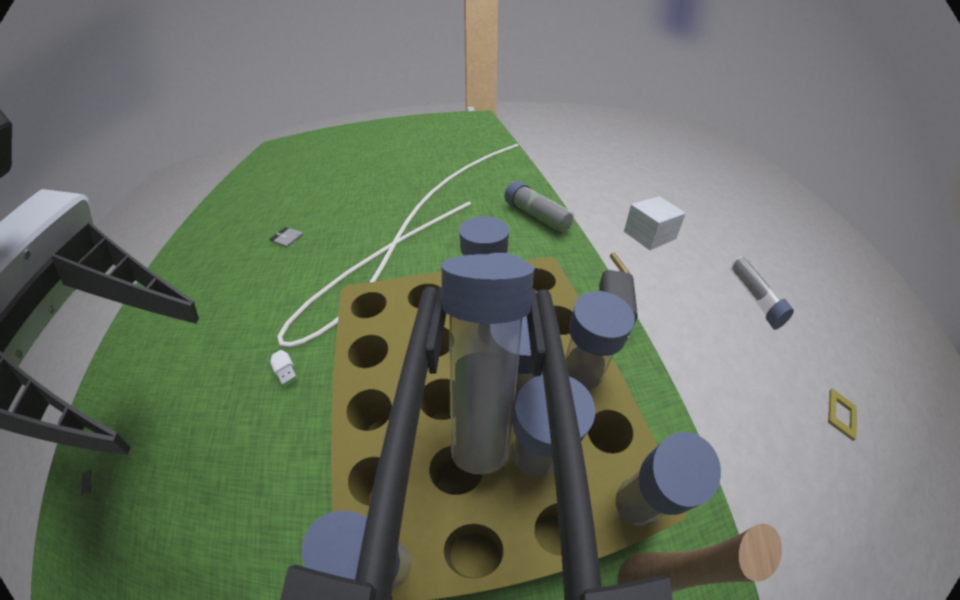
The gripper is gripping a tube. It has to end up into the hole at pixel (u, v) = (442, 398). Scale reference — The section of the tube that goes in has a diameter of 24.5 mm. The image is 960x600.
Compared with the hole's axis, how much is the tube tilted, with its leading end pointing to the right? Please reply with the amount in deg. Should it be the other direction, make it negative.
-5

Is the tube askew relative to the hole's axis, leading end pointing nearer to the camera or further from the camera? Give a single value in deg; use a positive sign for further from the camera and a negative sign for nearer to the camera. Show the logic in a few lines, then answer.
If it were straight, the tube would be seen about 20° from end-on
It's seen about 43° from end-on
Its rear end leans 43 - 20 = 23° further from the camera, so its leading end points nearer to the camera
Answer: -23

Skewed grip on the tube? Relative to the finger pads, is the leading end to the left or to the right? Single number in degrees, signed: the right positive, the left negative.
-1

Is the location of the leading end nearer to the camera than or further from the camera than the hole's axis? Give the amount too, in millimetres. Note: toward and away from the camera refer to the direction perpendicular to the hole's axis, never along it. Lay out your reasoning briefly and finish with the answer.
Leading end at (480, 454), hole at (442, 398)
Gap along the axis ≈ 11.4 mm
Pushed straight in, it lands at (480, 462)
Its miss has a component of 68.2 px nearer to the camera
Scale that way ≈ 1.83 px/mm
Offset = 68.2 / 1.83 = 37.3 mm
Answer: 37.3 mm nearer
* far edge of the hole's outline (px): (440, 378)
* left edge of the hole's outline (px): (418, 400)
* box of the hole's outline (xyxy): [418, 378, 466, 420]
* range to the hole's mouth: 18.0 cm
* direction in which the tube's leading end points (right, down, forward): [-0.03, 0.93, 0.36]
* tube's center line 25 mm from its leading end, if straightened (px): (480, 432)
